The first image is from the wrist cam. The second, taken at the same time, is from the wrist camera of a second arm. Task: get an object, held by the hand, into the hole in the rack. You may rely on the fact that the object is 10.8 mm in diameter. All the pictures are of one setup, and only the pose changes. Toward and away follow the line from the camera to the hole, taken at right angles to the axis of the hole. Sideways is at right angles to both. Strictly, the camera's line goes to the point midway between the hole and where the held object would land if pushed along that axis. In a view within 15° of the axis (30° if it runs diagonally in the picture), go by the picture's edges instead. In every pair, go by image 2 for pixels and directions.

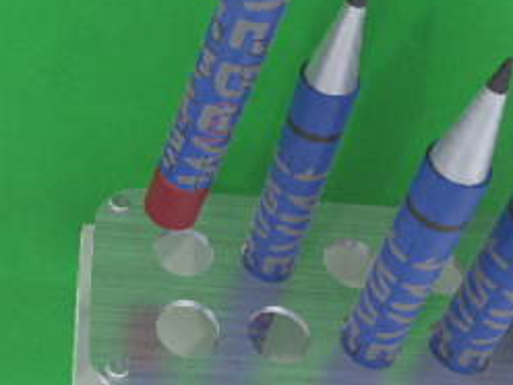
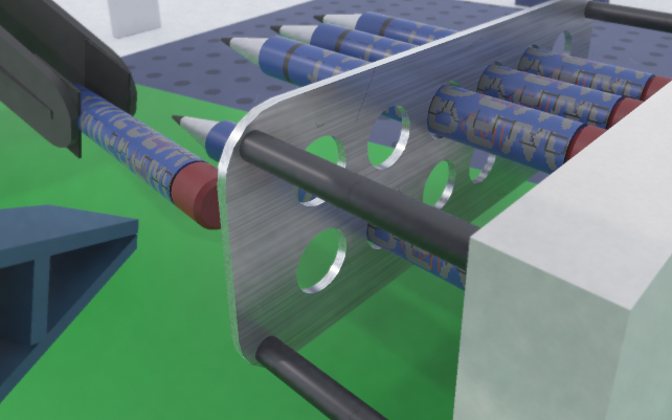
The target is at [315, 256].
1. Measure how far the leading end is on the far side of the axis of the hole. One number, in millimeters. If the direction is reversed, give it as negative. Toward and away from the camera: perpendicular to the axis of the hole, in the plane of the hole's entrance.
-8.3
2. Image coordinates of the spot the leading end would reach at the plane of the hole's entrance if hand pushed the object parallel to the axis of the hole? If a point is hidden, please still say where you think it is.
[289, 244]
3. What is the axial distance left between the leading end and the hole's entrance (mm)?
18.9 mm

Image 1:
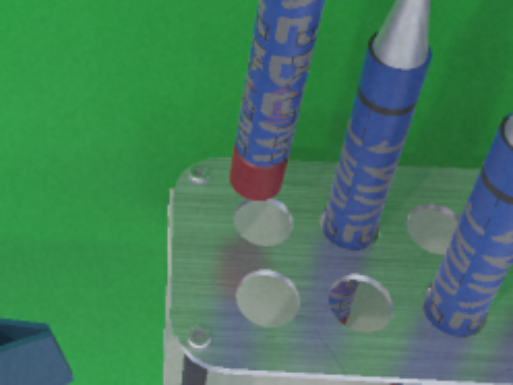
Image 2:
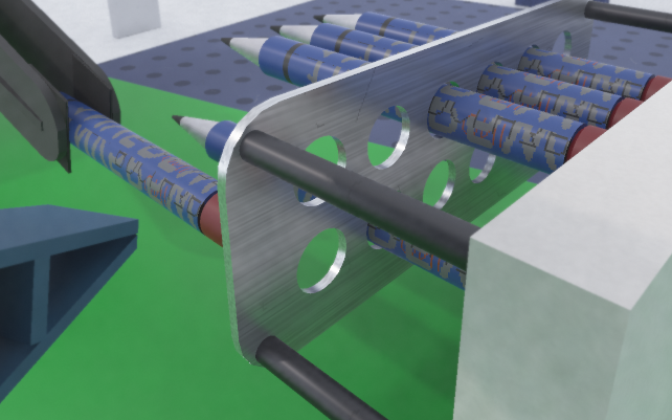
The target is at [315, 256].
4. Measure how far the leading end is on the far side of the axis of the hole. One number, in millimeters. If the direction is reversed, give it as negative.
-2.1
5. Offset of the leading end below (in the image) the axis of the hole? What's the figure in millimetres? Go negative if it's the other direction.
2.1
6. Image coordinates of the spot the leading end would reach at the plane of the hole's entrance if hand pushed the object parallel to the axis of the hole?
[303, 263]
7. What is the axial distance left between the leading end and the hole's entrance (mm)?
13.2 mm
